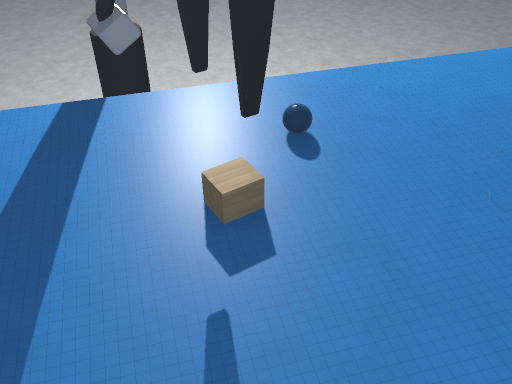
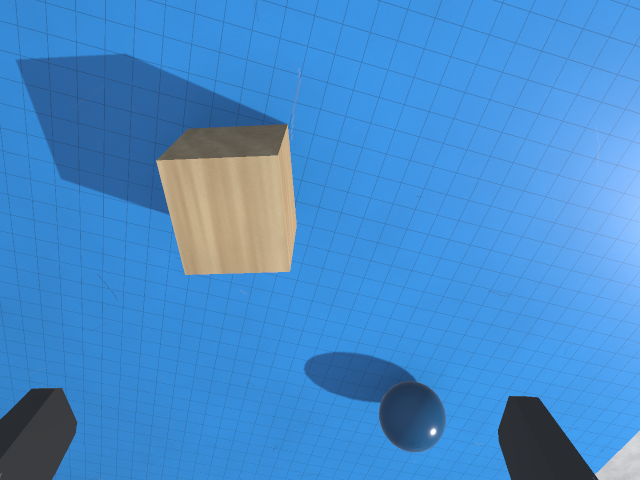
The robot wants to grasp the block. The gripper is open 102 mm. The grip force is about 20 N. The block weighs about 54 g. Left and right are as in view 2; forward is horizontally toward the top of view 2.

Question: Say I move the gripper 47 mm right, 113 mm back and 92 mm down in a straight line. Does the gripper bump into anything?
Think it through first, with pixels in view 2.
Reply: Path of the gripper's tip: [284, 409] to [393, 406]
Height above the table: 121 mm to 29 mm
Nothing is in the way.
Answer: No.
